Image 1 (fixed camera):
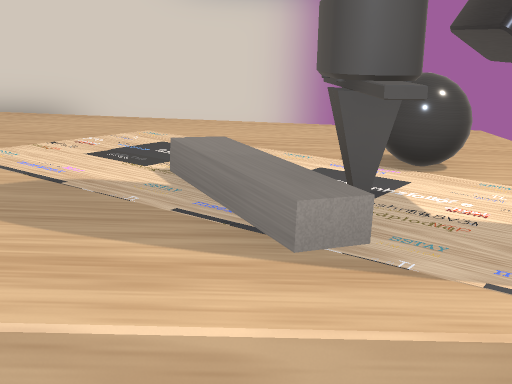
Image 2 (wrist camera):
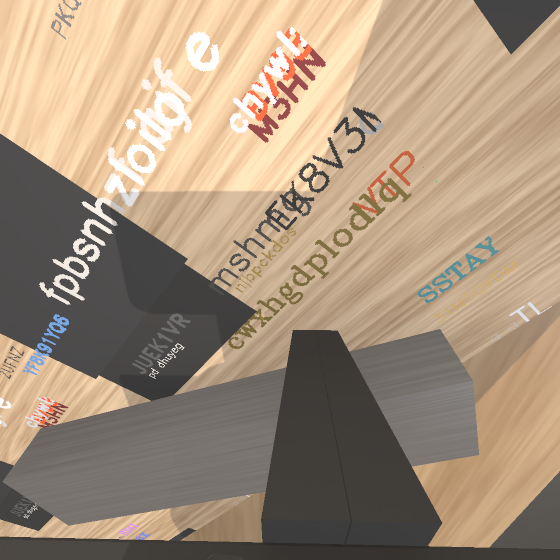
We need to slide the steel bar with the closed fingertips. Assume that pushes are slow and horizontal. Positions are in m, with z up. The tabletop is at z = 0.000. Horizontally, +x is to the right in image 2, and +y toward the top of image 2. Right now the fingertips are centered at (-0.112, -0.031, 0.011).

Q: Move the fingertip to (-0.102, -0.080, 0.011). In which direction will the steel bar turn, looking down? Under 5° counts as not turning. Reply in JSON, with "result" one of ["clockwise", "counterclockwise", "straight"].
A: {"result": "clockwise"}

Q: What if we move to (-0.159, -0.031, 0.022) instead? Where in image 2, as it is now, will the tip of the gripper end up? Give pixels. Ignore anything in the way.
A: (156, 360)

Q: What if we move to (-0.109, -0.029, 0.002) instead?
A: (321, 315)
